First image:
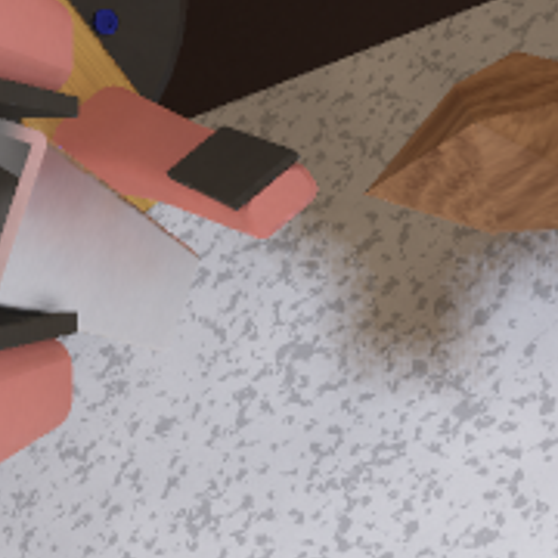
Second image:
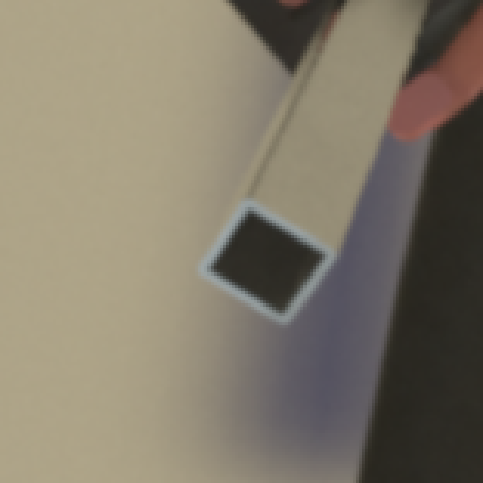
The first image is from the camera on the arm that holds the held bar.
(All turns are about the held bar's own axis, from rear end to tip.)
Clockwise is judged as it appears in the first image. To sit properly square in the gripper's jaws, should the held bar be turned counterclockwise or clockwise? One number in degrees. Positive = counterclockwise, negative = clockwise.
17

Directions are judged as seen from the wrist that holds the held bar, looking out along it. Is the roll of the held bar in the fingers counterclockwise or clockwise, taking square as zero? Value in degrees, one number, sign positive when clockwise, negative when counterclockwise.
17

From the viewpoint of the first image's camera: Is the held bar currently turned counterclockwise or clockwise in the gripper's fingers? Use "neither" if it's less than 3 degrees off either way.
Clockwise
